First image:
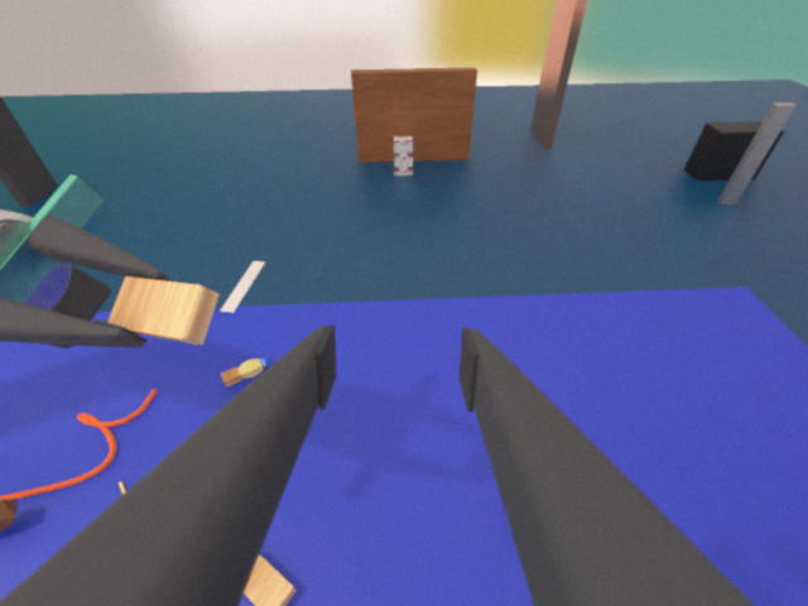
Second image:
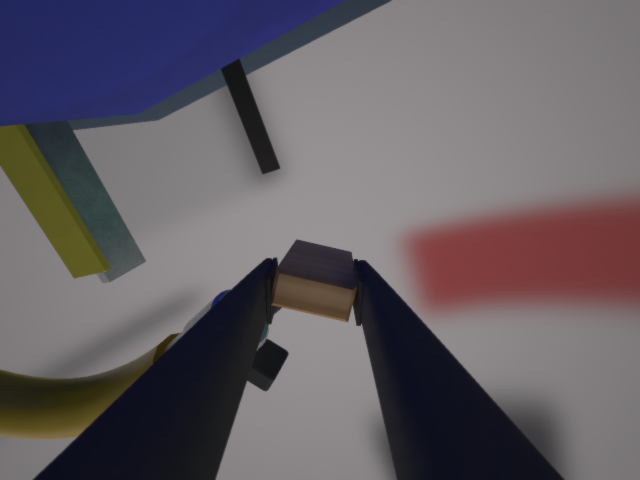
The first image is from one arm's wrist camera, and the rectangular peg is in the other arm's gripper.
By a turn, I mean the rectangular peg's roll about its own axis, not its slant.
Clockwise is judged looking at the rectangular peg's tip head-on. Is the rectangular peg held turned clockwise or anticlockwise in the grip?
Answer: Anticlockwise

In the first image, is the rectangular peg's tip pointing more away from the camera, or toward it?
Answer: Toward

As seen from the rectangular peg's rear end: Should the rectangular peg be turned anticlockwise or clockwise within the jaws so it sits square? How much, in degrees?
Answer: Anticlockwise, 11°

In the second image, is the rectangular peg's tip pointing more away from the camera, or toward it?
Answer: Away
